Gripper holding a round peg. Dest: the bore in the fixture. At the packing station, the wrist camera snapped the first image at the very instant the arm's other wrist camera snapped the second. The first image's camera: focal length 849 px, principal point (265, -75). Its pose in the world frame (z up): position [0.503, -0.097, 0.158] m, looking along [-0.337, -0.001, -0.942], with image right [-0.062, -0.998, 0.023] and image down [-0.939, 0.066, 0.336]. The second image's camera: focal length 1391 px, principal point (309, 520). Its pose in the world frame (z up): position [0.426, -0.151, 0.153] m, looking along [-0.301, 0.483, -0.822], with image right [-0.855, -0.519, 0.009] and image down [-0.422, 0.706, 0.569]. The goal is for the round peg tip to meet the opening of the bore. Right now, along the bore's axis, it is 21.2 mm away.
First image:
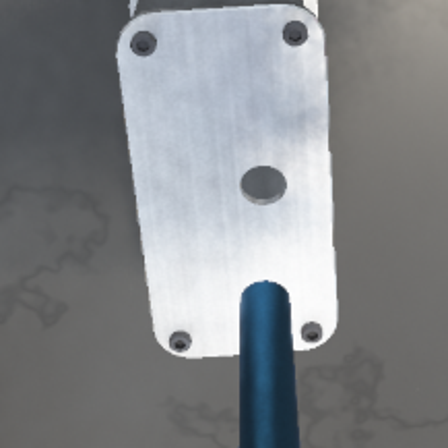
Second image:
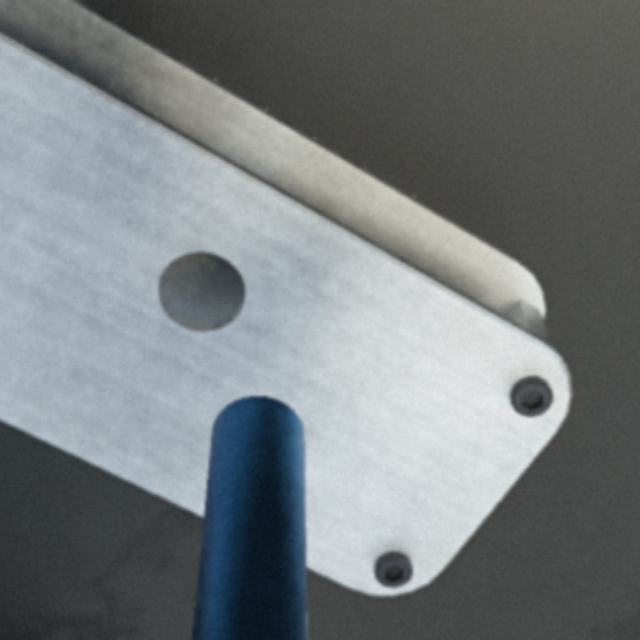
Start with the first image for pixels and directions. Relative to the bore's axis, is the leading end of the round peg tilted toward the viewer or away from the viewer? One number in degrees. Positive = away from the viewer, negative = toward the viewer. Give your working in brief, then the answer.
If it were straight, the round peg would be seen about 43° from end-on
It's seen about 43° from end-on
Its tail end leans 43 - 43 = 0°
Answer: 0
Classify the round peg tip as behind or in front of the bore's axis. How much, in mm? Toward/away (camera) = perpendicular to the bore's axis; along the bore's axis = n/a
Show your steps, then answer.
The first image: leading end at (265, 300), bore at (263, 185)
The second image: leading end at (258, 436), bore at (201, 292)
Let g be the gap along the axis, d the offset away from the first image's camera, and s the offset to the right in the first image
s ≈ -0.3 mm
In the first image it looks 18.7 mm out along the axis: 0.6 g + 0.8 d = 18.7
In the second image it looks 6.8 mm across the axis (right is positive): 0.91 d + 0.41 s = 6.8
Solving: g = 21.0 mm, d = 7.6 mm
Answer: 7.6 mm behind
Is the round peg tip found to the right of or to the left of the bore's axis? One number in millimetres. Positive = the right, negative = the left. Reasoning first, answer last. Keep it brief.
Leading end at (265, 300), bore at (263, 185)
Gap along the axis ≈ 21.2 mm
Pushed straight in, it lands at (262, 218)
Its miss has a component of 1.7 px to the left
Scale that way ≈ 5.2 px/mm
Offset = 1.7 / 5.2 = 0.3 mm
Answer: -0.3
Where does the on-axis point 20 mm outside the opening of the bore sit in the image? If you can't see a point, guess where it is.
(265, 259)
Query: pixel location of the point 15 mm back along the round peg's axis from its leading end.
(267, 374)
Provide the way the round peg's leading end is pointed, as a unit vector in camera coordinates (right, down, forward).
[-0.02, -0.34, 0.94]
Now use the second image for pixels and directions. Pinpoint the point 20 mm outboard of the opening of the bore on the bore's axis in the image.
(189, 388)
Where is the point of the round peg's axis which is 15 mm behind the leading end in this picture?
(254, 530)
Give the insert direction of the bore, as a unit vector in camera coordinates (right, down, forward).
[-0.01, -0.57, 0.82]
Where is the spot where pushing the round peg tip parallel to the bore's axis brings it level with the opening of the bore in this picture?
(262, 331)
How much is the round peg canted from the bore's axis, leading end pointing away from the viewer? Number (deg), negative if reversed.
0
